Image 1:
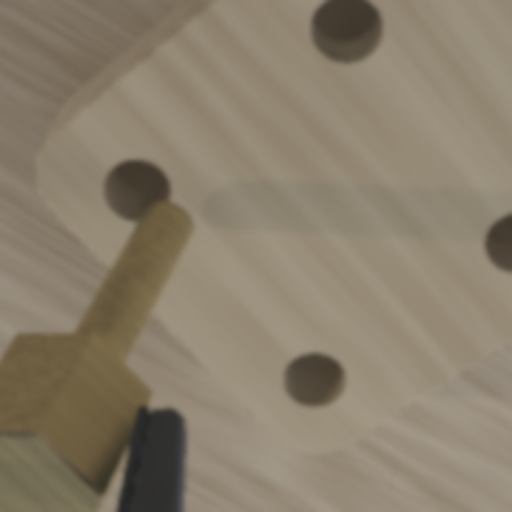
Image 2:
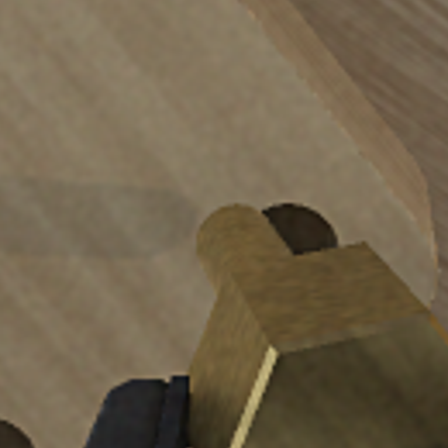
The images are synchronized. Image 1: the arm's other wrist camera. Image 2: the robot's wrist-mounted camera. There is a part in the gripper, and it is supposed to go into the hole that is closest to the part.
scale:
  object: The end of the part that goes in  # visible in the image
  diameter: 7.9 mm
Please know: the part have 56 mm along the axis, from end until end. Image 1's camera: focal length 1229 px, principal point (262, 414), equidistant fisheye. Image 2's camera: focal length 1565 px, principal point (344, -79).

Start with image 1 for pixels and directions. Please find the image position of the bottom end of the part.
(168, 223)

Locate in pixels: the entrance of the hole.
(137, 191)

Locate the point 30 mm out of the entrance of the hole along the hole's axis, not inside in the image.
(108, 281)

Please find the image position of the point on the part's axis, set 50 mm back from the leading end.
(40, 456)

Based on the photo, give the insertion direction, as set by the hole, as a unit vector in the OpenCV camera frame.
[0.03, -0.55, 0.84]

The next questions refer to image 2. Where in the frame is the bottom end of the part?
(235, 243)

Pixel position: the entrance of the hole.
(288, 251)

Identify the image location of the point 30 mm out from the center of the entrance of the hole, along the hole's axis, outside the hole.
(276, 401)

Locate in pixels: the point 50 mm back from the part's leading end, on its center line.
(350, 433)

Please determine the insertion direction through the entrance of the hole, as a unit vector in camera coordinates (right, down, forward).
[0.00, -0.22, 0.98]

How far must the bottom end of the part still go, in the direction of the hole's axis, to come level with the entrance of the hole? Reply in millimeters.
5.2 mm

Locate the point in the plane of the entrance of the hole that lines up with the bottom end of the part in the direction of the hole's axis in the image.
(239, 222)

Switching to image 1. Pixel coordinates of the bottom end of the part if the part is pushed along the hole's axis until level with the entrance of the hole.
(171, 209)

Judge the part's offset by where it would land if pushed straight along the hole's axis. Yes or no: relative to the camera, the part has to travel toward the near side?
Yes

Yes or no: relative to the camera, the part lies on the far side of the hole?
Yes

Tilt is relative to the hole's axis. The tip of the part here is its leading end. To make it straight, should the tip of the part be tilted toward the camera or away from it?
The tip should be tilted 12.8° away from the camera.

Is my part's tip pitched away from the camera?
No.

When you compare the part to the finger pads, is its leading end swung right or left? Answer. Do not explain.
Right

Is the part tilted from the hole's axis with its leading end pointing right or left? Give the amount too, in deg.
Right, 9.2 degrees

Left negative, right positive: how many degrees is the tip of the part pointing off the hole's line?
9.2°

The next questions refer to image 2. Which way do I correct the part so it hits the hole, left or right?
right

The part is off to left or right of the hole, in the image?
Left

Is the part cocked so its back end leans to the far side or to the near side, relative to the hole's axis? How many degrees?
Near side, 10.6 degrees

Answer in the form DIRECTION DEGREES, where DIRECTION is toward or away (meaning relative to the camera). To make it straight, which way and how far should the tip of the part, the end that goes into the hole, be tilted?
toward 10.6
